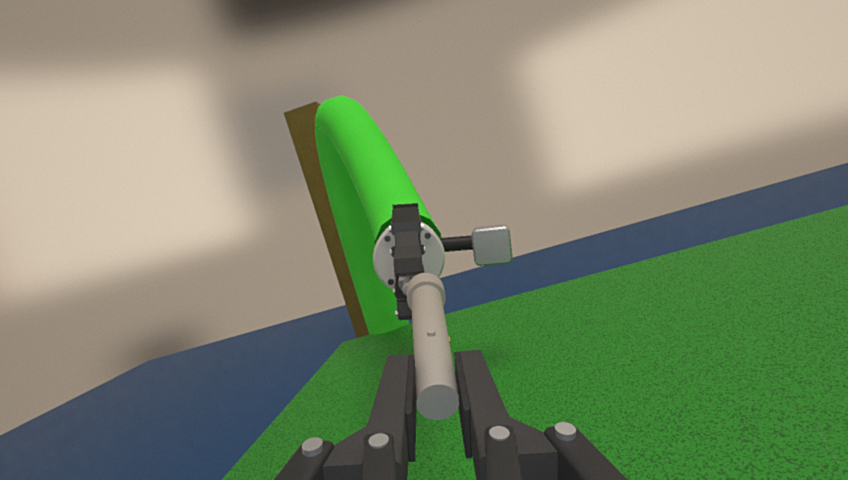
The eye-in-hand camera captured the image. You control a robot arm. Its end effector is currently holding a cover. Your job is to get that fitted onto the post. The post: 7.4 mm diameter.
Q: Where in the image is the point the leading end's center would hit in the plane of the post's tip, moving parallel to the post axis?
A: (425,288)
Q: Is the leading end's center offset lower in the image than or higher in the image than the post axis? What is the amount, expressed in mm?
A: higher, 0.5 mm
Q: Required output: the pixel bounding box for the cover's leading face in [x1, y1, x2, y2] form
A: [407, 272, 443, 306]
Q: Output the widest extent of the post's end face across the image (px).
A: 10 px
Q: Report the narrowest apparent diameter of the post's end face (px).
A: 10 px
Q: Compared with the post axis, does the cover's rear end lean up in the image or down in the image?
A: down
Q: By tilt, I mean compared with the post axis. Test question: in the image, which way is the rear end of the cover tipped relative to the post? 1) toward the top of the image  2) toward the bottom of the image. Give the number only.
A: 2
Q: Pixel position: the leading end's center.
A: (425,289)
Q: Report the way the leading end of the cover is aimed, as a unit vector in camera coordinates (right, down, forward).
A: [-0.06, -0.31, 0.95]
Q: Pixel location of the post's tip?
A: (409,289)
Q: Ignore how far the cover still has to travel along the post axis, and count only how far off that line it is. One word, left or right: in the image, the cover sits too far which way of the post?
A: right
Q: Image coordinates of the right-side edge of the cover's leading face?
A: (443,289)
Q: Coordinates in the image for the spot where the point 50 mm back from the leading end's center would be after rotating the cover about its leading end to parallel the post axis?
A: (430,318)
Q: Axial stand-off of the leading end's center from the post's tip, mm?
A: Hard to tell from nearly end-on: about 0 to 9 mm. A side view would settle it.
